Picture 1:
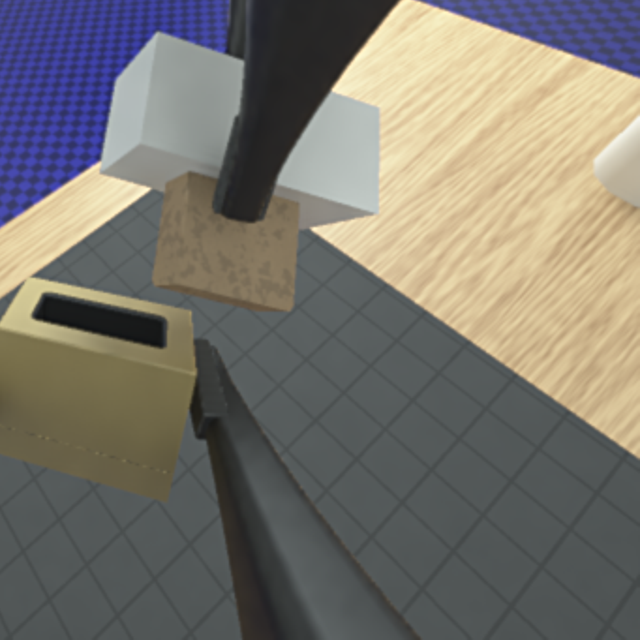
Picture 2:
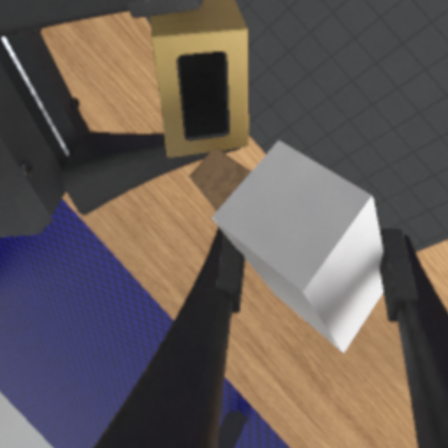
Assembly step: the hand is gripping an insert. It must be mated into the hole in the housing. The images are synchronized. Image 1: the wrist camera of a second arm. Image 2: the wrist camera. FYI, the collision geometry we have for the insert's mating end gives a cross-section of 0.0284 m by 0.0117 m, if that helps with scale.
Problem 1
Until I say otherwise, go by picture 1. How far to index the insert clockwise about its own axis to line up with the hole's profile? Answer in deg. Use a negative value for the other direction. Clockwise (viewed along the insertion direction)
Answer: 22.8
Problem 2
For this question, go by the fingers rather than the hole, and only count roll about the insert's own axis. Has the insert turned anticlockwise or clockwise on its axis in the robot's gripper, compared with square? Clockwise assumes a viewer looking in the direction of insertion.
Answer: Anticlockwise
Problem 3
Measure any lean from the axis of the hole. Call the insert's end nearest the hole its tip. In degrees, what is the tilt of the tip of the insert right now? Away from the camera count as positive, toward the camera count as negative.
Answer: -33.6°
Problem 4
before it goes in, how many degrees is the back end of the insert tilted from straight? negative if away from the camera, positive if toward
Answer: -33.6°
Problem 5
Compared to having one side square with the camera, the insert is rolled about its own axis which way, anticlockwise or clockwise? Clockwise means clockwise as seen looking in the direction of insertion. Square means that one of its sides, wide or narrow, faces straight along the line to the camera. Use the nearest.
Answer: Anticlockwise
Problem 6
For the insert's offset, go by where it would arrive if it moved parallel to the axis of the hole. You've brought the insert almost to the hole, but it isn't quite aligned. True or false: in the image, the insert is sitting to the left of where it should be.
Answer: False
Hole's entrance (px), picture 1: [100, 317]
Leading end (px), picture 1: [220, 298]
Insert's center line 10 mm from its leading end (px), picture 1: [224, 254]
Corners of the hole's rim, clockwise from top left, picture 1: [46, 292], [164, 317], [163, 347], [32, 318]
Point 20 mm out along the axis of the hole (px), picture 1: [112, 240]
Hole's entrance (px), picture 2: [205, 98]
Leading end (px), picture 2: [217, 183]
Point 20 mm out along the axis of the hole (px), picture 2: [213, 140]
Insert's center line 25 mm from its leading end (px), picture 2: [276, 227]
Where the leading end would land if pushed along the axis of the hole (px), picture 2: [213, 161]
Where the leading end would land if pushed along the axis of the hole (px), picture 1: [210, 339]
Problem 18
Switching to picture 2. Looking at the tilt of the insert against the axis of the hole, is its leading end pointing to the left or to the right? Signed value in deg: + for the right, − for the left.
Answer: -33.6
